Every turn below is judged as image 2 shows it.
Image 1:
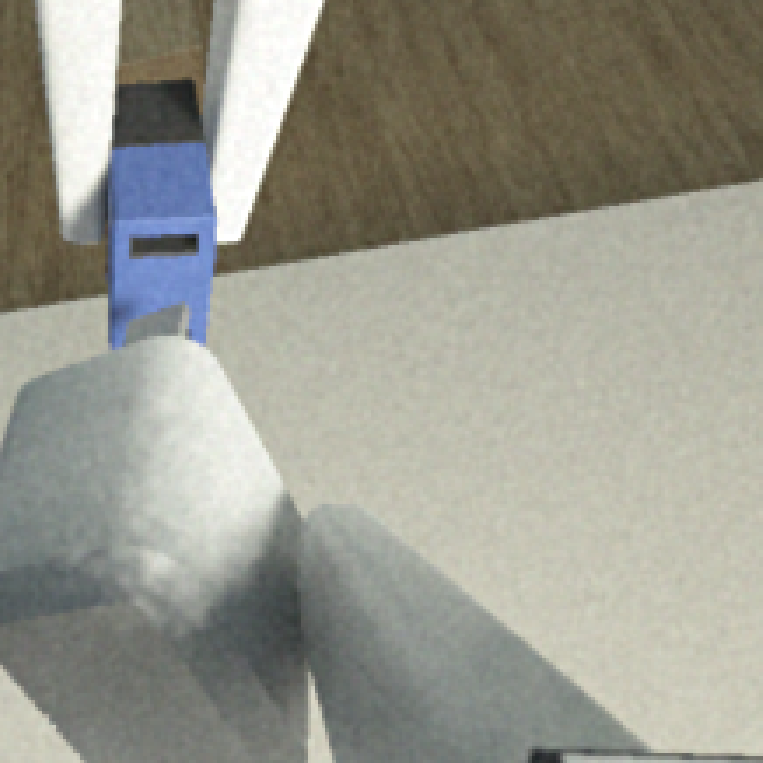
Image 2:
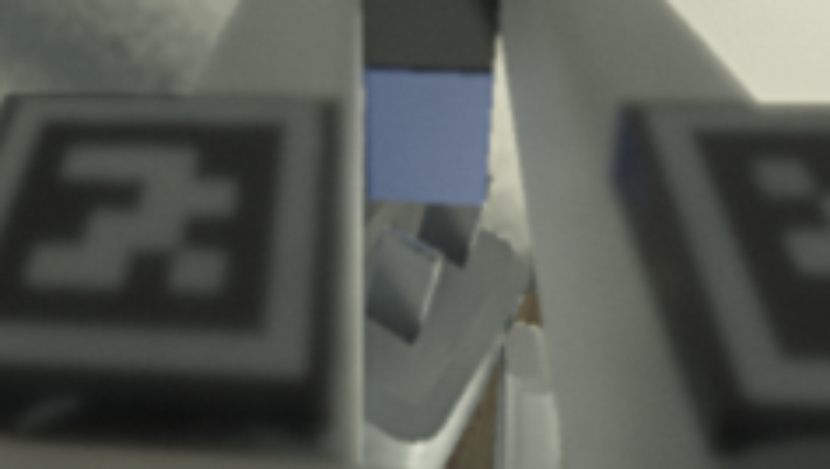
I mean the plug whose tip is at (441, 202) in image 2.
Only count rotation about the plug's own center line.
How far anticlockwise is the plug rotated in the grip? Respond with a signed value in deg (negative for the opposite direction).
-28
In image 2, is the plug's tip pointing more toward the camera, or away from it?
Toward
